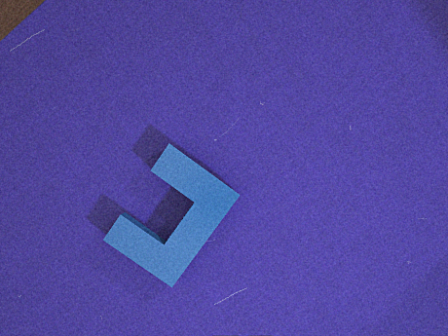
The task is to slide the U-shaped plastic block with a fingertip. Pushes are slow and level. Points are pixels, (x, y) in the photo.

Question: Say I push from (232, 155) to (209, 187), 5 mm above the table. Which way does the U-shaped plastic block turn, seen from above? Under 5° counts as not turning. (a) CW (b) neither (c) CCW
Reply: b
